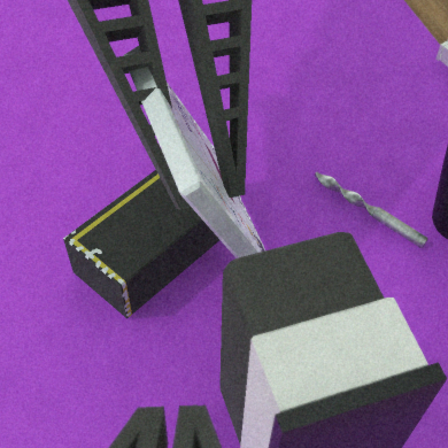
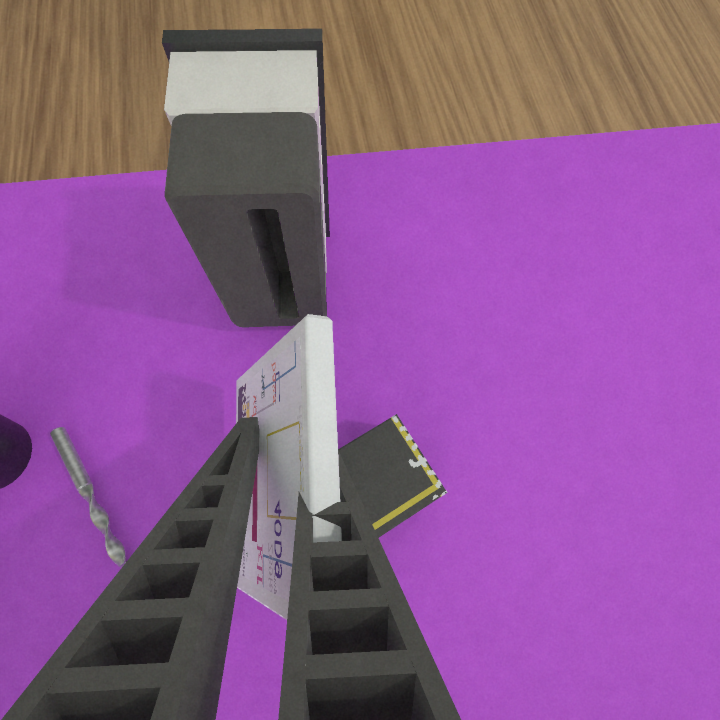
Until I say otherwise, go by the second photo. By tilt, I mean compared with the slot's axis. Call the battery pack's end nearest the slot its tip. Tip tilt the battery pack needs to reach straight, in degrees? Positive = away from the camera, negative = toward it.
+4°
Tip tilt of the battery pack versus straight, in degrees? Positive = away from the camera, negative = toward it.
-4°
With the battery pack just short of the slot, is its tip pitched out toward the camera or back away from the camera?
Out toward the camera
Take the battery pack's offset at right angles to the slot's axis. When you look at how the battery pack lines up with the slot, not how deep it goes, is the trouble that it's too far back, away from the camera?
No
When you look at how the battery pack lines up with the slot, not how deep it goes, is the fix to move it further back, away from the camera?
Yes
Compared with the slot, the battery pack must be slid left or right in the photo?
Right
